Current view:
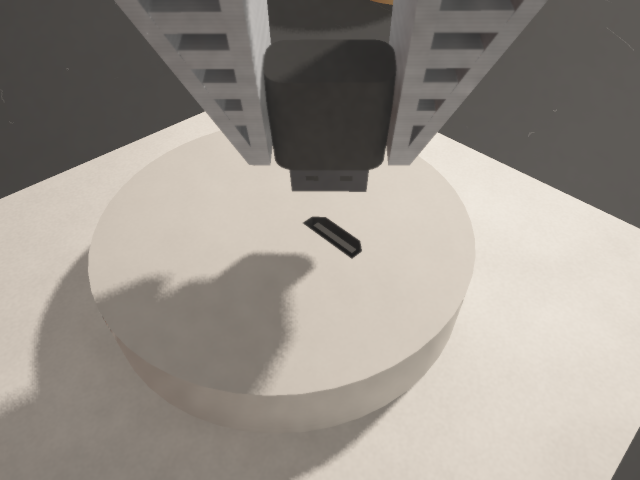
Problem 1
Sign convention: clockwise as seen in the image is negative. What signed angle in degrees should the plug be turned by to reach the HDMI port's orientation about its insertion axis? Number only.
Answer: -44.9
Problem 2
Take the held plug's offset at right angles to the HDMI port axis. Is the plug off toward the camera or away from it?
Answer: away
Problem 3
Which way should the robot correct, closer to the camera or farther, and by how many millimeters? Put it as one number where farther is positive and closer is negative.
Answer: -2 mm
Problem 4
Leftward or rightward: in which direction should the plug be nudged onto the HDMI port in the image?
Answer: Rightward
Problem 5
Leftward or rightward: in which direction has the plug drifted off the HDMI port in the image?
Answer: Leftward
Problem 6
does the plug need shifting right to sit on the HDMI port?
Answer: yes
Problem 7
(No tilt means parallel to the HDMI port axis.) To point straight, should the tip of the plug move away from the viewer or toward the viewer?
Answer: toward
